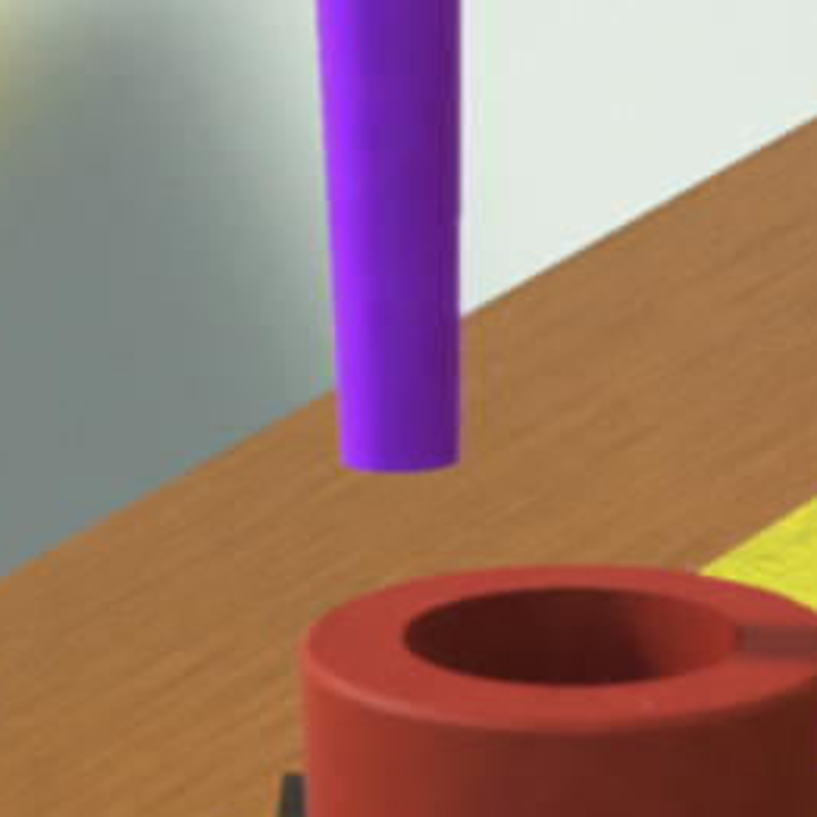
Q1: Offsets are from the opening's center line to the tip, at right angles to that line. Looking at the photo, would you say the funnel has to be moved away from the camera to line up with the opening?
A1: No
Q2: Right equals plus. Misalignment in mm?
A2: -8 mm
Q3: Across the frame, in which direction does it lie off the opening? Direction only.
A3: left
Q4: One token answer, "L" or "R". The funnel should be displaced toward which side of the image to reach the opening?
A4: R
